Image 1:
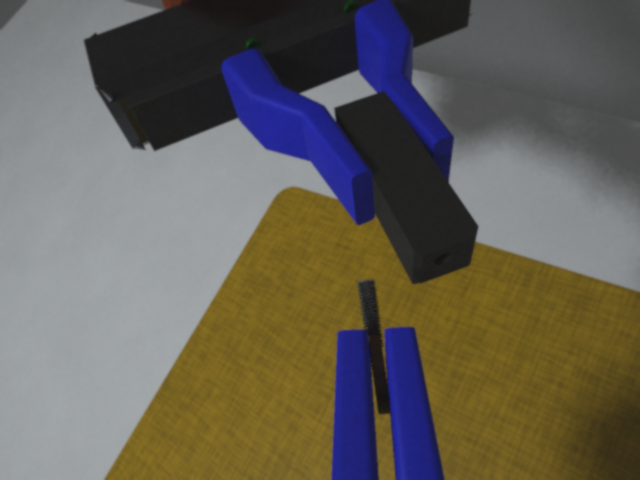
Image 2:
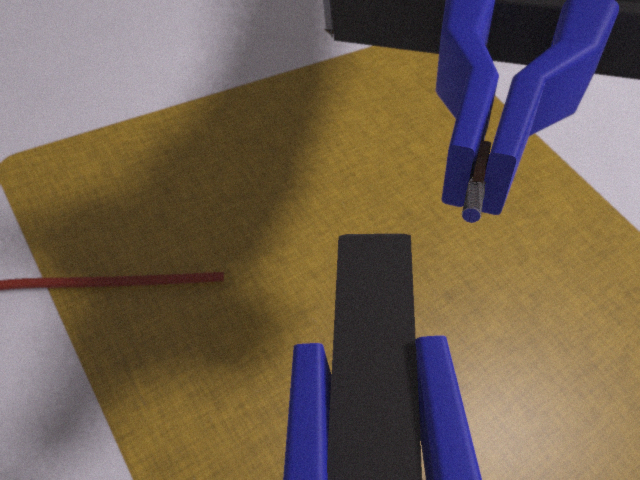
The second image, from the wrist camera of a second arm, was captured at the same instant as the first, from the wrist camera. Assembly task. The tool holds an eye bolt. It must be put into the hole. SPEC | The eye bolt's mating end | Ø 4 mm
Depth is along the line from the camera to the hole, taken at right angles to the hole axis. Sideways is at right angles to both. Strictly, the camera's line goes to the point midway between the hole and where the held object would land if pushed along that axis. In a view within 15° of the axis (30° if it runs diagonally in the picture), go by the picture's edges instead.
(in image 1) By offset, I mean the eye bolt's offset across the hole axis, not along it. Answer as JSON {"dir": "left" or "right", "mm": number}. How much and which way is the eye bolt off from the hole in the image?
{"dir": "left", "mm": 16.8}

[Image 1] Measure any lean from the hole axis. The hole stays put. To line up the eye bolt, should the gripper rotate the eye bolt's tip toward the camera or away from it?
Rotate the tip 16° away from the camera.

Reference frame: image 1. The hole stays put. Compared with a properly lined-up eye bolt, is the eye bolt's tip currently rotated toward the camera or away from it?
The tip is rotated 16° toward the camera.

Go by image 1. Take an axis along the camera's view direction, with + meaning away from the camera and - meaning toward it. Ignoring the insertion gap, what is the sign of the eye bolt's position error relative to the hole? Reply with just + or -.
-

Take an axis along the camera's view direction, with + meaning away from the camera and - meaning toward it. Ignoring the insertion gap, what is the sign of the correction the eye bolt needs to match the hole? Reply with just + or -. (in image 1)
+

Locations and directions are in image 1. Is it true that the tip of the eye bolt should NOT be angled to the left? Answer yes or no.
no

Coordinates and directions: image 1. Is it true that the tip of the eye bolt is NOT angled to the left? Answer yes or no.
yes

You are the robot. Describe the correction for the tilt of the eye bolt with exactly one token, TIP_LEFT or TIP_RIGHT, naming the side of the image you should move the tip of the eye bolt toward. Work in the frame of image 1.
TIP_LEFT
